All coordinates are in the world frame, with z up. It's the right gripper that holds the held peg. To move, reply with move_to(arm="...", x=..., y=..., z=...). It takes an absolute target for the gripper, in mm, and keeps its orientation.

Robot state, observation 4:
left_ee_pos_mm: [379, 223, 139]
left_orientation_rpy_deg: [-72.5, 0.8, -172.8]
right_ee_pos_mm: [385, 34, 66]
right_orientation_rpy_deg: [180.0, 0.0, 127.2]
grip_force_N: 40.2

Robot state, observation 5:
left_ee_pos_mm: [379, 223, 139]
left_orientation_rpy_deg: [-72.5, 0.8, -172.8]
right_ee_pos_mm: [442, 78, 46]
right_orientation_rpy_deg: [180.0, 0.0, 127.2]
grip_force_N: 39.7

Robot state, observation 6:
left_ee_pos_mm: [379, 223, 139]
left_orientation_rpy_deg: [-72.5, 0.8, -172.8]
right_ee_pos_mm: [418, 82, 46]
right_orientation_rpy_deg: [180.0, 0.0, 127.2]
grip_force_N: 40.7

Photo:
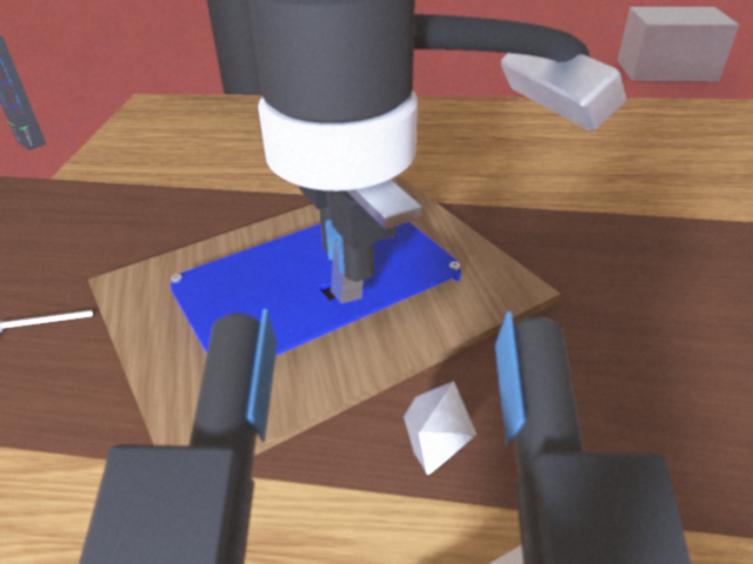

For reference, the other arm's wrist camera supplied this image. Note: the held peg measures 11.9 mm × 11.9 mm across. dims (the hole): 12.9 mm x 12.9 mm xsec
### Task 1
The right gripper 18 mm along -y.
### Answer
move_to(arm="right", x=418, y=64, z=46)
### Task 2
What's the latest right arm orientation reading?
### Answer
[180.0, 0.0, 127.2]
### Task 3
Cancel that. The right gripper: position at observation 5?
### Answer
[442, 78, 46]
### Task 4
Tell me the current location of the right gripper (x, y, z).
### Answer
[418, 82, 46]
